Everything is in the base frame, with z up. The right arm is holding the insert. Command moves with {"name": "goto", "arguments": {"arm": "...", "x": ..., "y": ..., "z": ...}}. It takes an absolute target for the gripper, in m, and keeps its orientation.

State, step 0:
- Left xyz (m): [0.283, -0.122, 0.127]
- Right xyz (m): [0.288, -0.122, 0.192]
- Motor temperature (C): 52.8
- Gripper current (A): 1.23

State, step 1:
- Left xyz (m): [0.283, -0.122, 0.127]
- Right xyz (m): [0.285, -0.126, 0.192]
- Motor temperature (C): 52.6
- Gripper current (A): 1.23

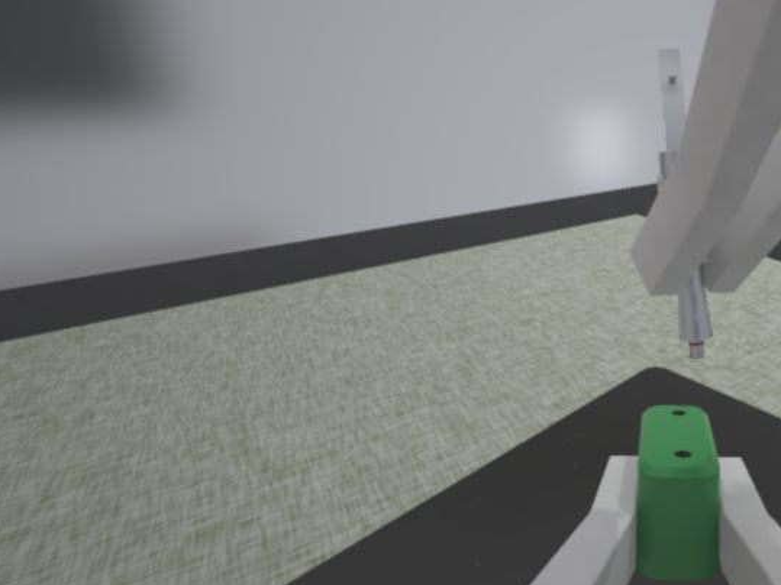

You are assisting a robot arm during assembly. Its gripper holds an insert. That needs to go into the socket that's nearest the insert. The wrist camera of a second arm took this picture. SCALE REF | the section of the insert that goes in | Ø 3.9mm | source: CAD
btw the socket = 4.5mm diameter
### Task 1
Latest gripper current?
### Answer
1.23 A
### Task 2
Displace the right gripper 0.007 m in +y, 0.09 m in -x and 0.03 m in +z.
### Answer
{"name": "goto", "arguments": {"arm": "right", "x": 0.195, "y": -0.119, "z": 0.222}}
